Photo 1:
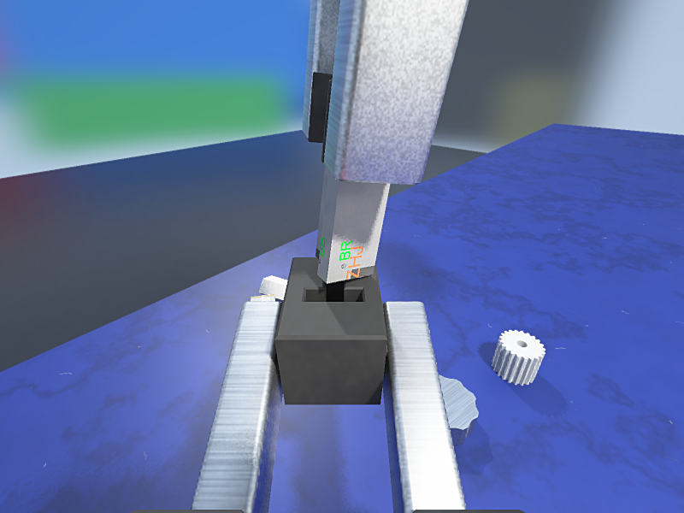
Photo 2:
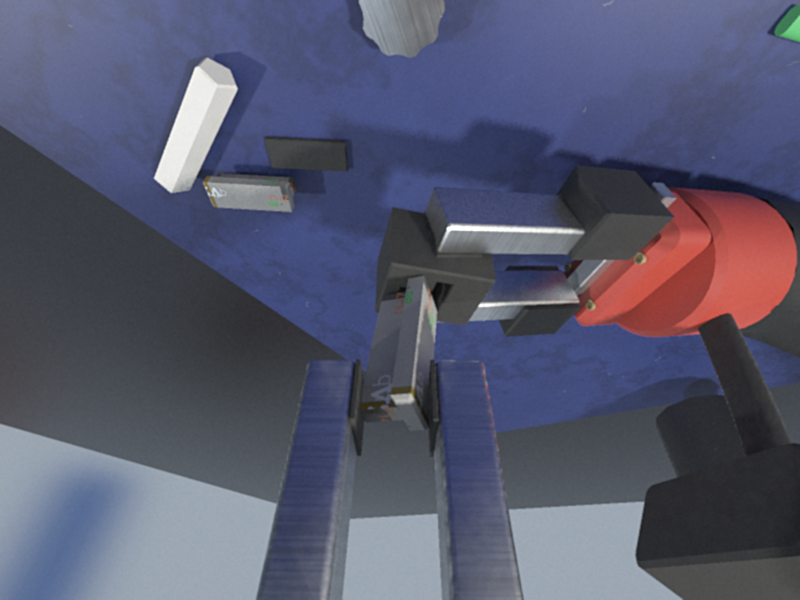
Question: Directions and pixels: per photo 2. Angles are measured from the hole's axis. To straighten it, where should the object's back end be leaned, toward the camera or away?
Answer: It should be leaned away from the camera.
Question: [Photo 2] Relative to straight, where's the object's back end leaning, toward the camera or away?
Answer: It's leaning toward the camera.
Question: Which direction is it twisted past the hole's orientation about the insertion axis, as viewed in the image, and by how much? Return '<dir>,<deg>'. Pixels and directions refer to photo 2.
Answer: counterclockwise,32.1
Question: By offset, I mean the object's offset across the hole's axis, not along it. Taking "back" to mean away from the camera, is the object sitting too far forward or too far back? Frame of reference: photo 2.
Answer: too far forward
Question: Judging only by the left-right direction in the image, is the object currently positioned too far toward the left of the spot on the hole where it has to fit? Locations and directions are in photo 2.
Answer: Yes
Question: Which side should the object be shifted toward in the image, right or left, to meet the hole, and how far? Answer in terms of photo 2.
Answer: Right, 5.2 mm
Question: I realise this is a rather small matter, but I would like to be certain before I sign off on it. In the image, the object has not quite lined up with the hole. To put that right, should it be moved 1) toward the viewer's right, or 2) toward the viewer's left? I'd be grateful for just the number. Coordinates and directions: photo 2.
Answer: 1
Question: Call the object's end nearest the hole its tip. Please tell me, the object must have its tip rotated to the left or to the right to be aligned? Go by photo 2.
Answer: To the left.
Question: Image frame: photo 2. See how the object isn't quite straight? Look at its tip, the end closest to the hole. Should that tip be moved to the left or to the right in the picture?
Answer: Left
